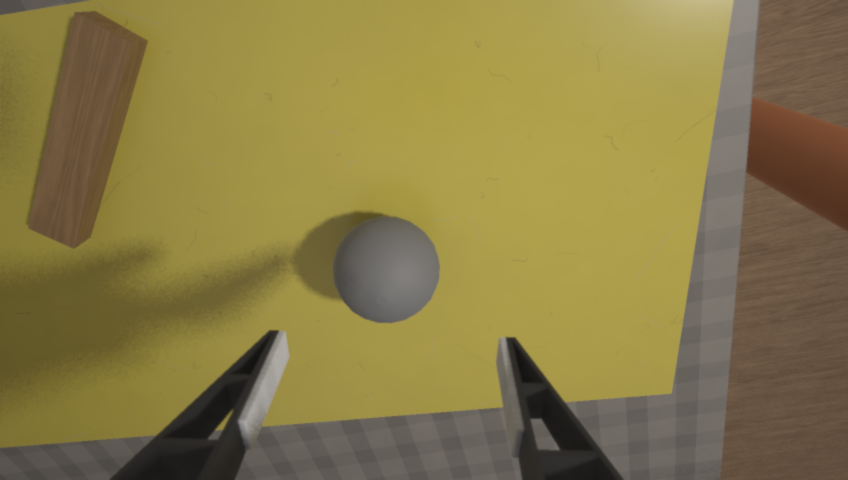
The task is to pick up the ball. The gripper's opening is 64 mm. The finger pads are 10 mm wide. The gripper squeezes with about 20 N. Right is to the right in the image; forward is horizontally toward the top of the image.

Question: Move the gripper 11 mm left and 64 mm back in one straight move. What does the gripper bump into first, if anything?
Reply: Nothing

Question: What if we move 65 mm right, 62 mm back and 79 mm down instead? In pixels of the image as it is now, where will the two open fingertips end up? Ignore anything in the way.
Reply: (472, 335) and (596, 339)

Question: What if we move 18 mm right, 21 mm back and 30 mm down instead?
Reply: (364, 334) and (531, 339)

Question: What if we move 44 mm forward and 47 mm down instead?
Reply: (309, 154) and (491, 159)

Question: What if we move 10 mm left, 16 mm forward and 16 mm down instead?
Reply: (263, 270) and (462, 276)

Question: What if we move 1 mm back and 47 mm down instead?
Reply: (321, 266) and (482, 271)

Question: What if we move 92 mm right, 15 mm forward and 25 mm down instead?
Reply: (574, 262) and (766, 267)

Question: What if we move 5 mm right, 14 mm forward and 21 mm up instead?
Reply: (274, 354) and (529, 362)

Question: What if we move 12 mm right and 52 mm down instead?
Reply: (353, 257) and (511, 261)
